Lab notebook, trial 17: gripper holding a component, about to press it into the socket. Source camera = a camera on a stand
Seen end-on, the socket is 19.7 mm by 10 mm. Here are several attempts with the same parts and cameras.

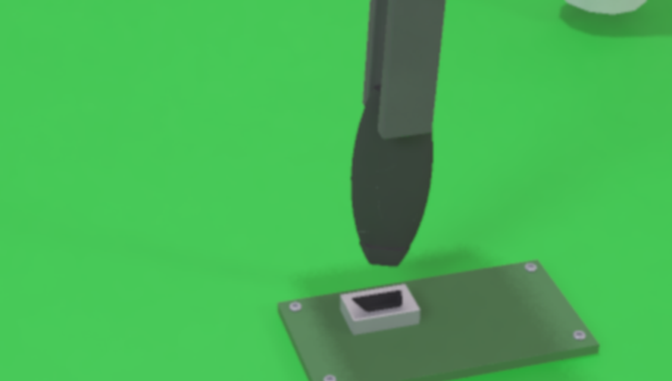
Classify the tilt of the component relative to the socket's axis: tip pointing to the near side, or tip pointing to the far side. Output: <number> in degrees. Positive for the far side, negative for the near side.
4.1
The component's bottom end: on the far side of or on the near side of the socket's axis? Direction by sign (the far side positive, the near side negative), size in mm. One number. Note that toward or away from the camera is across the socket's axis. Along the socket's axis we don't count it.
12
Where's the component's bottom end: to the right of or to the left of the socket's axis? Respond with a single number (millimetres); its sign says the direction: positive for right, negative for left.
0
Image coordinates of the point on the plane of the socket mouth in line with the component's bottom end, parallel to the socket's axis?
(382, 282)
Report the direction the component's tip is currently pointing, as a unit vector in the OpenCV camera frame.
[-0.02, 0.84, 0.55]

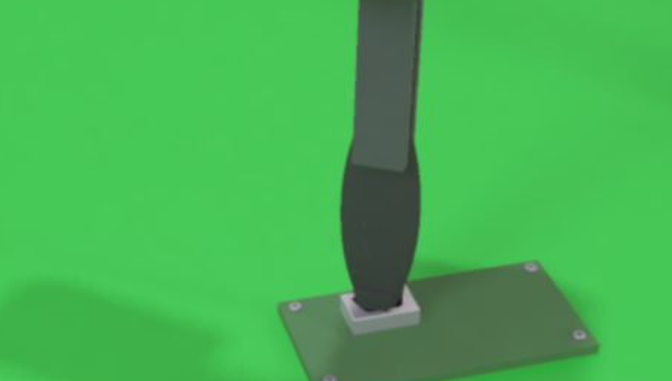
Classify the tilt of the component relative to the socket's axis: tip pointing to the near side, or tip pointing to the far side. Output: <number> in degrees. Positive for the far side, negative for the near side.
0.0
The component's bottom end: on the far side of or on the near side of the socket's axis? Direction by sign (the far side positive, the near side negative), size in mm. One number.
-4
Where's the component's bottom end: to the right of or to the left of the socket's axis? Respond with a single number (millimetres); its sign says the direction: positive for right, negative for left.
-2
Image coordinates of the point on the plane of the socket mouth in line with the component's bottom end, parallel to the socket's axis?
(374, 308)
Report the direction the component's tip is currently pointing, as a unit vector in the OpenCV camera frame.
[-0.01, 0.87, 0.48]

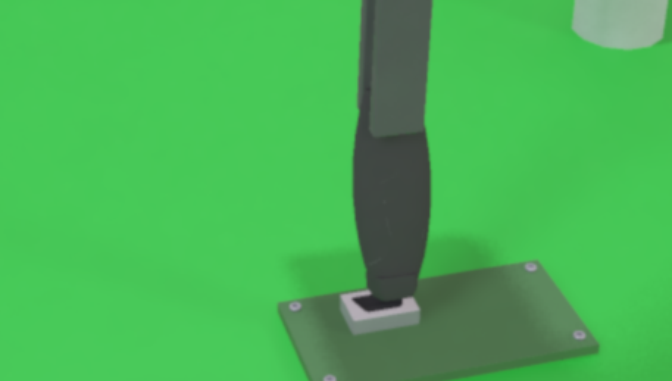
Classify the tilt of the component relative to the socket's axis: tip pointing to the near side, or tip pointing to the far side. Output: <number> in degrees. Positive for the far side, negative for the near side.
-16.5
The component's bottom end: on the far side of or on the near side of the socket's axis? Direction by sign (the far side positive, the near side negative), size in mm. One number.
-12
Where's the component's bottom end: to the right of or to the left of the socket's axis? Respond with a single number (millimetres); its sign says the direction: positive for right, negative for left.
5
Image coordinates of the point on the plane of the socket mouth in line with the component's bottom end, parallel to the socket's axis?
(393, 323)
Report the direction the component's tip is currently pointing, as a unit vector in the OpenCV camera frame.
[0.05, 0.98, 0.21]

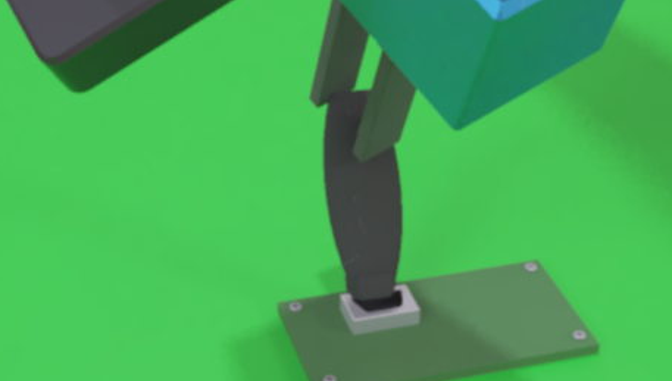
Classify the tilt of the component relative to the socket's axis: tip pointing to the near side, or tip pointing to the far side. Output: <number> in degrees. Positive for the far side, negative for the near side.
-30.1
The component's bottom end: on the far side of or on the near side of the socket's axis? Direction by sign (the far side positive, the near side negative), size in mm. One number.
0
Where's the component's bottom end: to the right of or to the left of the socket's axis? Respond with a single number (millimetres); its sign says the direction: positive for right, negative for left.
-2
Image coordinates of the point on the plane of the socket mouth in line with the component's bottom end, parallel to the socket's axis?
(374, 301)
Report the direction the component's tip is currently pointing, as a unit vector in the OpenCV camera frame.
[0.11, 0.99, -0.03]

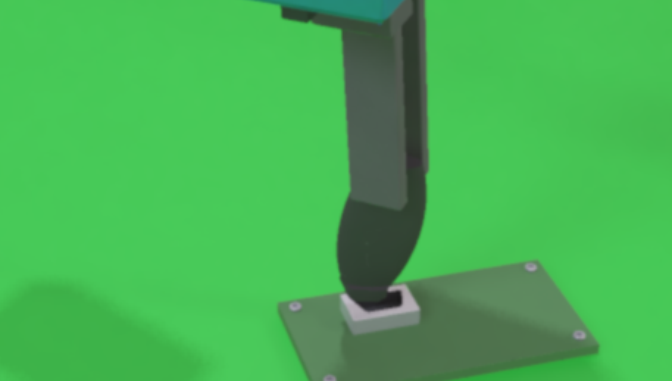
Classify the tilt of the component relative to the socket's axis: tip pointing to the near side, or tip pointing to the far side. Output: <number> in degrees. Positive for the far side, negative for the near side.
18.1
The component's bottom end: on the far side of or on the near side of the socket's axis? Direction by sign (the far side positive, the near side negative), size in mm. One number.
-4
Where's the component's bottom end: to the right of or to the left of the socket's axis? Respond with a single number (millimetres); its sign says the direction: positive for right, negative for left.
-6
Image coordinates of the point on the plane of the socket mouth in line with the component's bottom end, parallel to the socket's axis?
(363, 306)
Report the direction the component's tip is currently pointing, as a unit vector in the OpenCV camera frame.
[-0.09, 0.67, 0.74]

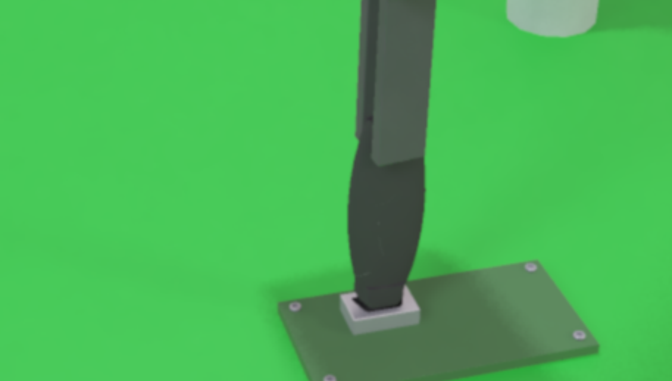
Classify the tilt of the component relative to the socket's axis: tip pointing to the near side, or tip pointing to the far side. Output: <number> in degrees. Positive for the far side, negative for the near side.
-2.7
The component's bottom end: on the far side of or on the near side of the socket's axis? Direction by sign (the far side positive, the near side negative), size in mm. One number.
-2
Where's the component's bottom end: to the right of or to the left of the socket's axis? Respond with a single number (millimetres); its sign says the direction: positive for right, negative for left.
0
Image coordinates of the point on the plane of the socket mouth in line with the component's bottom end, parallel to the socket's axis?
(381, 305)
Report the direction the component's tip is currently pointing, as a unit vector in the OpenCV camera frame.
[-0.01, 0.90, 0.44]

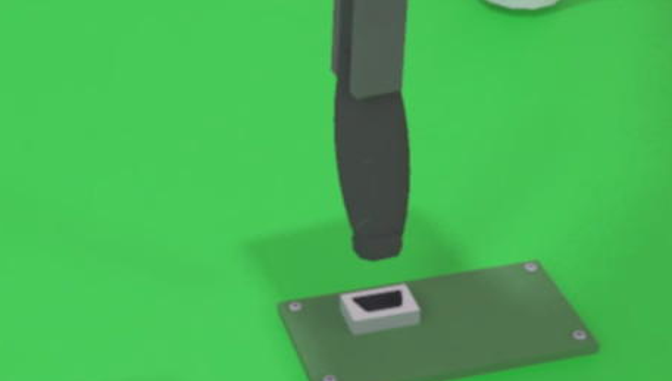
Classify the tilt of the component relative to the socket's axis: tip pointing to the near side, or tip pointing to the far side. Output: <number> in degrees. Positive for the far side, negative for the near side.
-18.8
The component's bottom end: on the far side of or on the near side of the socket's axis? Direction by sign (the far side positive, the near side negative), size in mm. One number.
0
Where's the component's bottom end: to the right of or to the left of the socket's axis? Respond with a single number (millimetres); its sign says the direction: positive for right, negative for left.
0
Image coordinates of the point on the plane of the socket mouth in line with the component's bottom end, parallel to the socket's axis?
(379, 301)
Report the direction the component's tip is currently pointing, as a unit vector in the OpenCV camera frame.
[0.10, 0.98, 0.16]

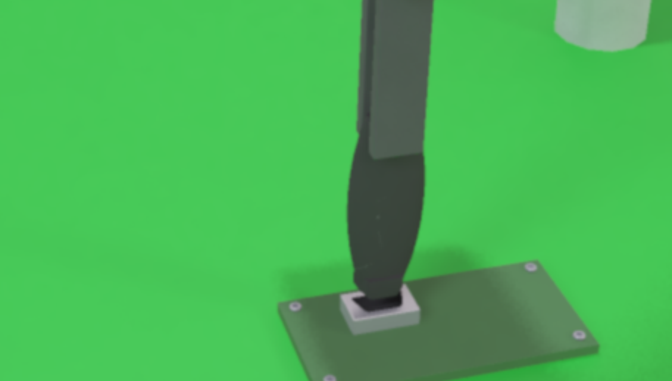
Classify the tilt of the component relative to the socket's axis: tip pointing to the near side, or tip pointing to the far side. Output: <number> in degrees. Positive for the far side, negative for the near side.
0.0
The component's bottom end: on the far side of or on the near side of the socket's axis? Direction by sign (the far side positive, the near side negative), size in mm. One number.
0
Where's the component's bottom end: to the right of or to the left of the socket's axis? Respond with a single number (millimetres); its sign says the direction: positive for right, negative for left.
0
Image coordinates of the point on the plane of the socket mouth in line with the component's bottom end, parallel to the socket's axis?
(380, 301)
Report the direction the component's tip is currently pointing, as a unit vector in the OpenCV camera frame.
[-0.01, 0.87, 0.48]
